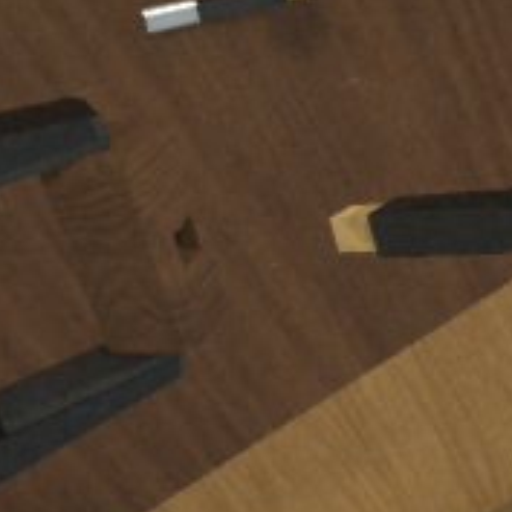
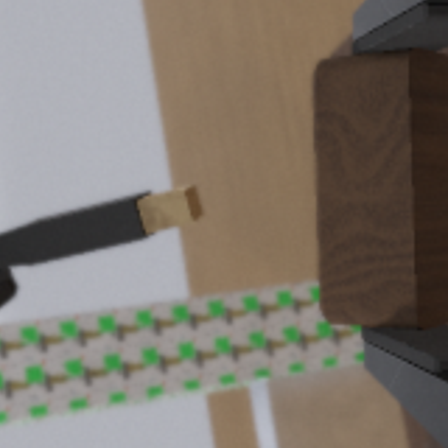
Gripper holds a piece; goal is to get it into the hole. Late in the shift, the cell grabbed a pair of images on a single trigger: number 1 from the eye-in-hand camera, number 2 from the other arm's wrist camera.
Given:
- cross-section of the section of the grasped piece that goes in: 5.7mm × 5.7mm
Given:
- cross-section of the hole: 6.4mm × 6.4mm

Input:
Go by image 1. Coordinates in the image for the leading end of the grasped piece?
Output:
(344, 228)
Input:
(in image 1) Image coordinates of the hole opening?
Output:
(188, 242)
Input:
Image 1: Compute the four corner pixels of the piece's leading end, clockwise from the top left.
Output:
(328, 218), (350, 205), (359, 239), (338, 252)
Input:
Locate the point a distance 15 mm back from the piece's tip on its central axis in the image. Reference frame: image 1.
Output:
(422, 225)
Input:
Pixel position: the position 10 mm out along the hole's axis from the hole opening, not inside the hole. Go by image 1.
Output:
(245, 241)
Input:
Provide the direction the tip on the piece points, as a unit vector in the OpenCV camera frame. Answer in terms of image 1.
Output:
[-0.84, 0.04, 0.54]
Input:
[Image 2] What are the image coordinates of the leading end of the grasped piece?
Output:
(194, 203)
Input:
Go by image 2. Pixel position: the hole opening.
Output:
(337, 187)
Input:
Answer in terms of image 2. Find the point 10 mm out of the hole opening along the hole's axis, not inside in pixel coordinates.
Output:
(281, 188)
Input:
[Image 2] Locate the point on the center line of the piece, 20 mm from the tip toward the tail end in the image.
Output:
(87, 229)
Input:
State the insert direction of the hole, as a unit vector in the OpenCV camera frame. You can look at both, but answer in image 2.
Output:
[0.81, -0.03, -0.58]
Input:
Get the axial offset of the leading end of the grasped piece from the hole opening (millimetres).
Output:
27.3
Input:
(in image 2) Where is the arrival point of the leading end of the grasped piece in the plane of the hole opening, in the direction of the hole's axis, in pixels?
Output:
(339, 199)
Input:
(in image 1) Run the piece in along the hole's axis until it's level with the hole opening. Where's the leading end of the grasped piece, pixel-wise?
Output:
(185, 232)
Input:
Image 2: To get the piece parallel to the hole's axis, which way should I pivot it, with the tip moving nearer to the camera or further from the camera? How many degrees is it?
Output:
16 deg nearer
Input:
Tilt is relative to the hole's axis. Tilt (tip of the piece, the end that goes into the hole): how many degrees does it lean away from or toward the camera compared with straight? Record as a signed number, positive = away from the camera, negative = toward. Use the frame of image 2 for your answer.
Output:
16°
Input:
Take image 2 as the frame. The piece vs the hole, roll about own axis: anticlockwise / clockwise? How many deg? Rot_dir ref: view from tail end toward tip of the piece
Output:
Unclear from this view: probably between 22 deg clockwise and 7 deg anticlockwise. A closer look or another angle would help.
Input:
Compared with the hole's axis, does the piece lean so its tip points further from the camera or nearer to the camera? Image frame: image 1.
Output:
further
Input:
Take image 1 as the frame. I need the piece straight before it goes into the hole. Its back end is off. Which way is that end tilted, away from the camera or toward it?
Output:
Toward the camera.
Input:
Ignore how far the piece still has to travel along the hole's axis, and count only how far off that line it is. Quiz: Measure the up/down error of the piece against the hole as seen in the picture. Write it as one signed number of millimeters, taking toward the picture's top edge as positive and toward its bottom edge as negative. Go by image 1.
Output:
+1.7 mm
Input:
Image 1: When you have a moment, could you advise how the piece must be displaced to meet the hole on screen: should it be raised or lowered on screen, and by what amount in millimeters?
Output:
Lowered, 1.7 mm
